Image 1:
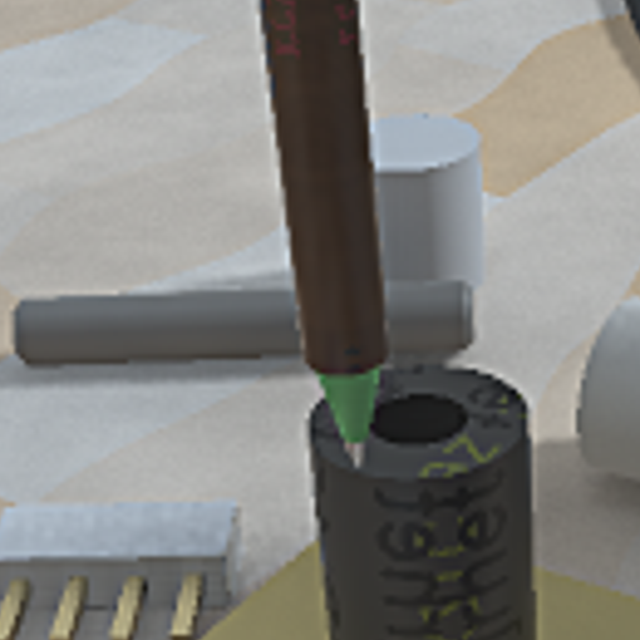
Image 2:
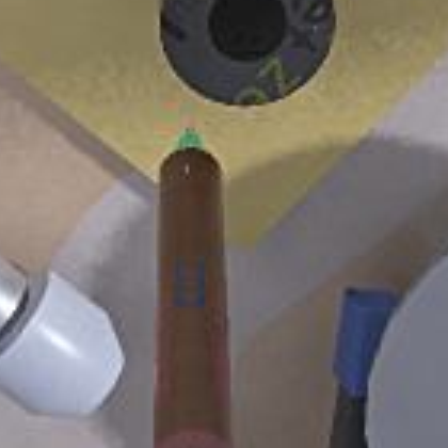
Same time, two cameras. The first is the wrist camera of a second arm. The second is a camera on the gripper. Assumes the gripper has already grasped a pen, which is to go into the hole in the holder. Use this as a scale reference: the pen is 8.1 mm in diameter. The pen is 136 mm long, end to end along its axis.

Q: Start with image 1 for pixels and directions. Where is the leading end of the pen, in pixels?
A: [358, 462]
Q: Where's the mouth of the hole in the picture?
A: [417, 419]
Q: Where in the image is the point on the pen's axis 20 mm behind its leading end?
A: [339, 284]
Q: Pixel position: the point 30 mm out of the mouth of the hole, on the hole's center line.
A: [398, 145]
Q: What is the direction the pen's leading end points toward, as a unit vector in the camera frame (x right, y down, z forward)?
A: [0.08, 0.76, 0.64]
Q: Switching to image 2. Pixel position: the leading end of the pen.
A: [189, 128]
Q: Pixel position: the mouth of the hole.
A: [247, 24]
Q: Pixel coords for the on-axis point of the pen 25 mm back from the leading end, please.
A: [190, 226]
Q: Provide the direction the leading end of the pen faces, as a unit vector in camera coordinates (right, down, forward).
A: [0.03, -0.60, 0.80]
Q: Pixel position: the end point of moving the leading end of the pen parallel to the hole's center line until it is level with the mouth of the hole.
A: [189, 117]
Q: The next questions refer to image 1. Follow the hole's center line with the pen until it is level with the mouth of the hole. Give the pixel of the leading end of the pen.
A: [361, 494]
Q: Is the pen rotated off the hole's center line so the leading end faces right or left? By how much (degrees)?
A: 1 degree right
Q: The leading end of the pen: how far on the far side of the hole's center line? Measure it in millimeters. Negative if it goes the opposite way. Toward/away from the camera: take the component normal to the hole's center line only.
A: -13.6
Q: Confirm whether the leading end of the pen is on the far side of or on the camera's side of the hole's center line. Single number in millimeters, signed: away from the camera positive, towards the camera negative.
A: -13.6
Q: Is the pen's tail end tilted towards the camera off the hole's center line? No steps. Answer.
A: yes
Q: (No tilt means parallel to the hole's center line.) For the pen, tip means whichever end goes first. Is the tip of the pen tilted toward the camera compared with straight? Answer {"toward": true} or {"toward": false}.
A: {"toward": false}
